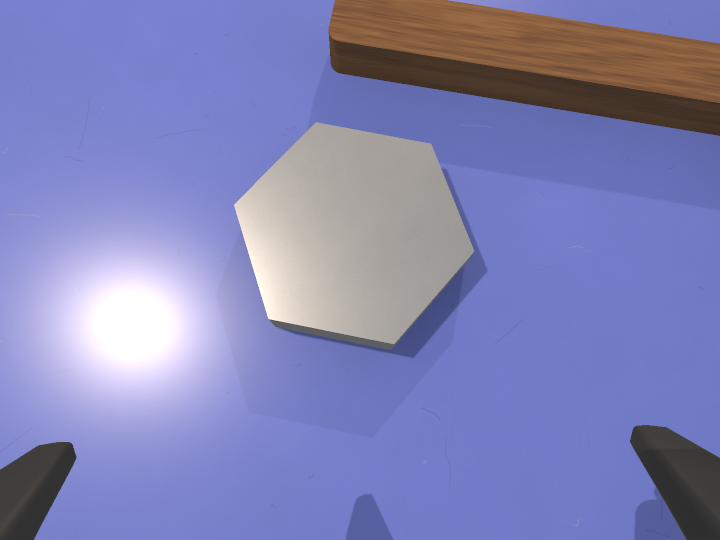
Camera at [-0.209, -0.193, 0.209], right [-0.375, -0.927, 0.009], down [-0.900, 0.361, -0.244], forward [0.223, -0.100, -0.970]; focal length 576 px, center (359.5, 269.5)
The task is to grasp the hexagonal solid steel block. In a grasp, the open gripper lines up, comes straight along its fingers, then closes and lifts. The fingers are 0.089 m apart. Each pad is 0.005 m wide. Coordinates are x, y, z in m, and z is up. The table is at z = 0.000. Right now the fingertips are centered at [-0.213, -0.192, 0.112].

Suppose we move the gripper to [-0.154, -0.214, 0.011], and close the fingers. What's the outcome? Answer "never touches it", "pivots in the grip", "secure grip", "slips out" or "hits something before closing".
secure grip

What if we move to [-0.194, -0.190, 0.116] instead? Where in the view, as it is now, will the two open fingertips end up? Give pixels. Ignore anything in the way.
[22, 340] and [576, 325]
